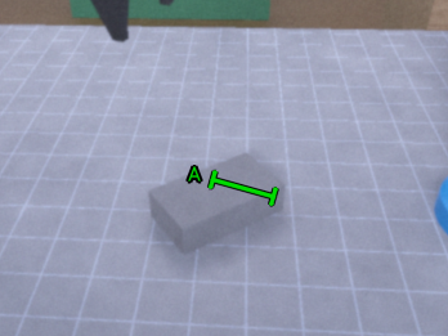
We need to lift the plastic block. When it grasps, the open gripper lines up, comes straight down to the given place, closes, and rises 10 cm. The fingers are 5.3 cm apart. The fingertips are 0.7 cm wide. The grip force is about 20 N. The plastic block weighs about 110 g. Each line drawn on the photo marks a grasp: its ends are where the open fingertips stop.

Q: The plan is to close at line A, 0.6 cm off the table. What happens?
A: A finger hits the plastic block on the way in.
